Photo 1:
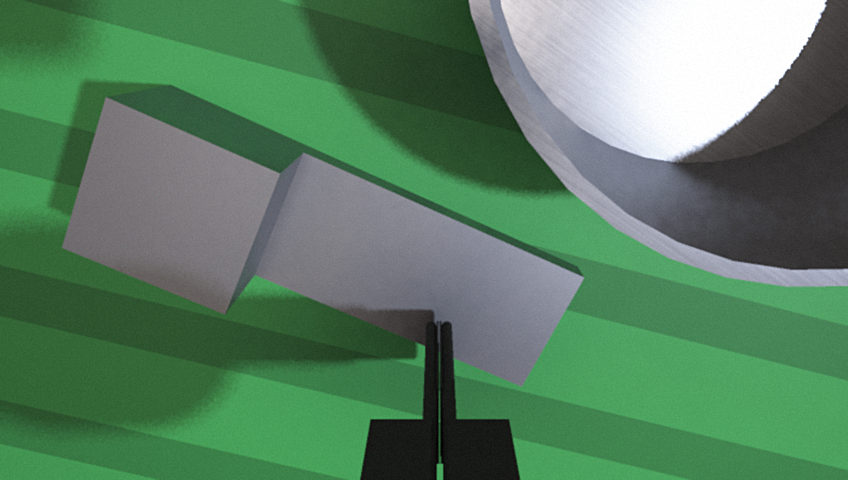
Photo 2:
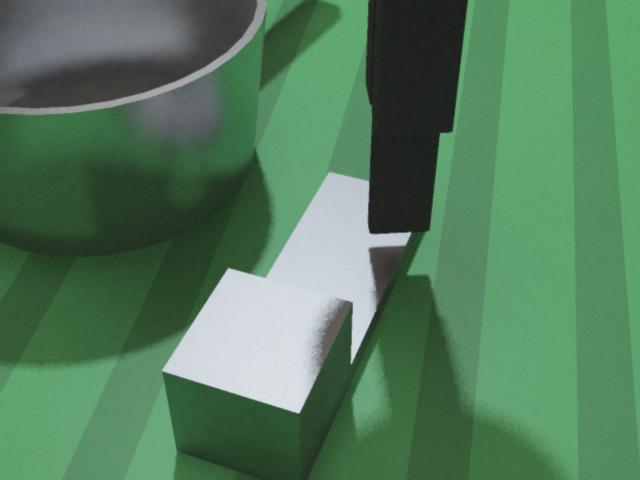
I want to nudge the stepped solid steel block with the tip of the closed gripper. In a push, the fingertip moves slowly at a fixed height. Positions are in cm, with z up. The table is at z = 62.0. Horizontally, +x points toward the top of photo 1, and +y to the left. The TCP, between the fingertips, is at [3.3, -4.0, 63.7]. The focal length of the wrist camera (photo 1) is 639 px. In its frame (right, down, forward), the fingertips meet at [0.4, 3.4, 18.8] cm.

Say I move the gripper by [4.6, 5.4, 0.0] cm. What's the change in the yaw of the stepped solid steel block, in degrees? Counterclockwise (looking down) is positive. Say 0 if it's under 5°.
0
